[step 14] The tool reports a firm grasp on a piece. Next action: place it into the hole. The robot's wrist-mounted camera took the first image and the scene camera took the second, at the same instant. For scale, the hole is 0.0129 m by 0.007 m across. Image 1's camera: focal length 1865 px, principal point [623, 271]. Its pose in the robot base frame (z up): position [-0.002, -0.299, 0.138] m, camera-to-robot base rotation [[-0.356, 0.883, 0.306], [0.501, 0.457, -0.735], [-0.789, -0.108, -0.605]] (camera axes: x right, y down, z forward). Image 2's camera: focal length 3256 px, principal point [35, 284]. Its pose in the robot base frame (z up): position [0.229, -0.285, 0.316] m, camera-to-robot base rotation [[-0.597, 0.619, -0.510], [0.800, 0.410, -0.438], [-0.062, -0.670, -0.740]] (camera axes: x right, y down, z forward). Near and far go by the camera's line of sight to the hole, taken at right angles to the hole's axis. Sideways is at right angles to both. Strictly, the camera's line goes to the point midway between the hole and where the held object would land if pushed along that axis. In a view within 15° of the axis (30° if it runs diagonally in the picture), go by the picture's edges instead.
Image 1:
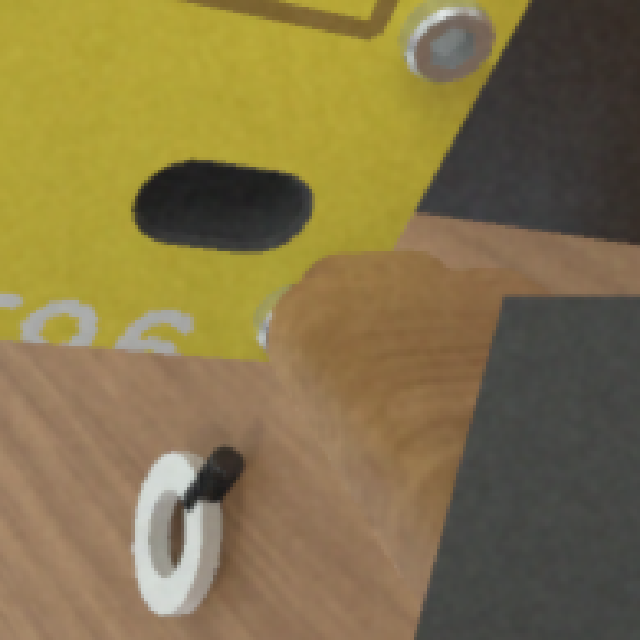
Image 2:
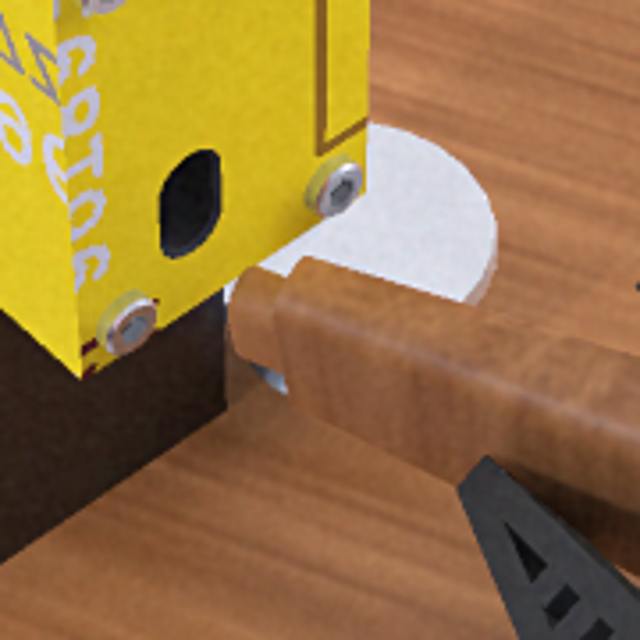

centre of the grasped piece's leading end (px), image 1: [369, 289]
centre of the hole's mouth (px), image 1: [225, 207]
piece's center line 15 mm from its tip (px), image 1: [457, 373]
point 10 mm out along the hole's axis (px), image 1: [261, 296]
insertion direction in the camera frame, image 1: [-0.40, -0.66, 0.64]
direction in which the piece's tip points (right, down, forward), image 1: [-0.51, -0.38, 0.77]
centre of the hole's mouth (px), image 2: [190, 204]
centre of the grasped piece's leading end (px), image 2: [245, 310]
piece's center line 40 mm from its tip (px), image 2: [605, 454]
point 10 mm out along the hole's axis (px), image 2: [256, 258]
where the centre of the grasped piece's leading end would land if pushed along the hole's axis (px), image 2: [194, 267]
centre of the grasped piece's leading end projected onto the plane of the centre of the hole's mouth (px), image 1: [337, 221]
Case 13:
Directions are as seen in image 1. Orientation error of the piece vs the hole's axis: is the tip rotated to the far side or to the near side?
far side
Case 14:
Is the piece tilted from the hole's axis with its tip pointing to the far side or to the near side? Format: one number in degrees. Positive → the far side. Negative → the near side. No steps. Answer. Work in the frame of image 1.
+15
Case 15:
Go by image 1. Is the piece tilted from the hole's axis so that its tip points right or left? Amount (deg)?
left, 11 degrees
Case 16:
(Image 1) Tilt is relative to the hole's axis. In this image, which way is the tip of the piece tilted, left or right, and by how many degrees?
Left, 11 degrees
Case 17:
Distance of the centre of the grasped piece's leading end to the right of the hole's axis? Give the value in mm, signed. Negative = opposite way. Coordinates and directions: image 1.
+7
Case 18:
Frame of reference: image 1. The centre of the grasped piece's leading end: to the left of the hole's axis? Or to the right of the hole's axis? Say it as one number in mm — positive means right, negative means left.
+7
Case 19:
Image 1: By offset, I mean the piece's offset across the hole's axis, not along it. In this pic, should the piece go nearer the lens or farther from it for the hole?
Nearer
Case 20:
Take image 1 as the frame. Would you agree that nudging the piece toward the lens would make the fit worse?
No
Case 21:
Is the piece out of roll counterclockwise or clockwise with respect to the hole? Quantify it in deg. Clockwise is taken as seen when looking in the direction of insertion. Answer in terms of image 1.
counterclockwise, 10 degrees
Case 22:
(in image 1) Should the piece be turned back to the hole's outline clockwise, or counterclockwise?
clockwise
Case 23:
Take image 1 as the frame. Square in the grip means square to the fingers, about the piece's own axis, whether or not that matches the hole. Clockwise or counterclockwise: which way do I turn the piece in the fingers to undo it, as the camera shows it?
counterclockwise
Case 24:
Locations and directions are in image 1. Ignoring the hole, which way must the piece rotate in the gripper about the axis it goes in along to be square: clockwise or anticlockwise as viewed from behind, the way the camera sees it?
anticlockwise
